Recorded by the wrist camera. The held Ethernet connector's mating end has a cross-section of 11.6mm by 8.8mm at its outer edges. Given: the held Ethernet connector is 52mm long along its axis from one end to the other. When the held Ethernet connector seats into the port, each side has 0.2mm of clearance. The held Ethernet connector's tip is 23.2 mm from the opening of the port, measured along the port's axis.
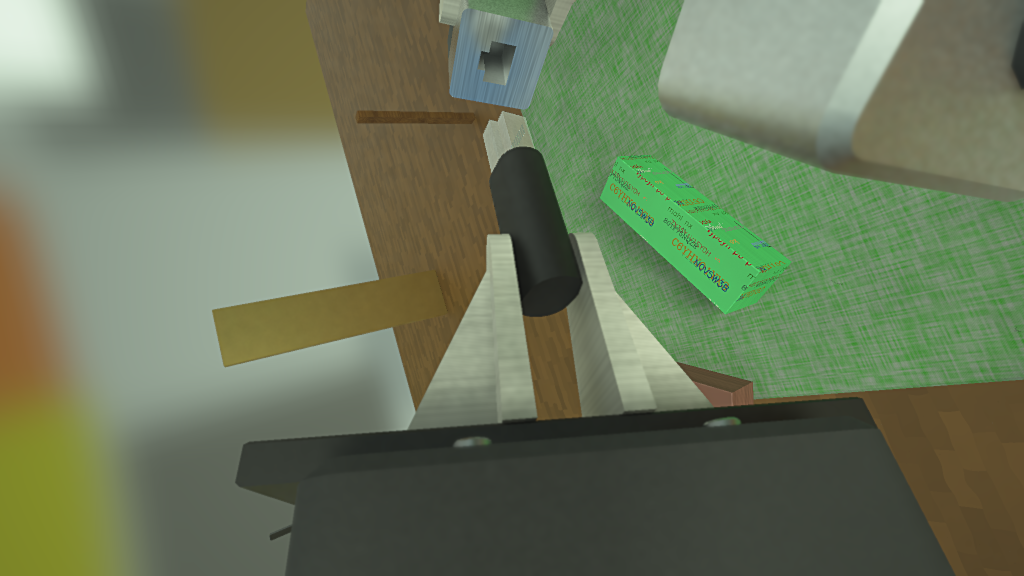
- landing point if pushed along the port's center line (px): (498, 80)
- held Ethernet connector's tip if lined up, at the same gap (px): (506, 115)
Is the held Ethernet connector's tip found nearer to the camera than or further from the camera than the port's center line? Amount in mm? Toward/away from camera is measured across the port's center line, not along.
4.8 mm further
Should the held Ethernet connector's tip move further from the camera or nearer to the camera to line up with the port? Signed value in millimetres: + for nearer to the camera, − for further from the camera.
4.8
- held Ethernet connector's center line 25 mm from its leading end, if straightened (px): (514, 200)
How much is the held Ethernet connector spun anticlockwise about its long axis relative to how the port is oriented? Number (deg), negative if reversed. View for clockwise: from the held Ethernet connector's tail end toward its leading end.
-9
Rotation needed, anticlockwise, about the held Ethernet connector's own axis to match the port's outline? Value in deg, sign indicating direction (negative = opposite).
9
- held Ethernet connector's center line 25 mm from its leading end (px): (523, 200)
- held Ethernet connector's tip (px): (504, 131)
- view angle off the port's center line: 31°
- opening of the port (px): (499, 64)
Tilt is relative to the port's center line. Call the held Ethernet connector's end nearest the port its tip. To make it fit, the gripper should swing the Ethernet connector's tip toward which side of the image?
Right
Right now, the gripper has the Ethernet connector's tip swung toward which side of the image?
Left
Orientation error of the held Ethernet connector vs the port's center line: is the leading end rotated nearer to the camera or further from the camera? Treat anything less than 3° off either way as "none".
none
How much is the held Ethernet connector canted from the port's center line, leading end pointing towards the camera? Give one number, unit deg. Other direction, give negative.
1
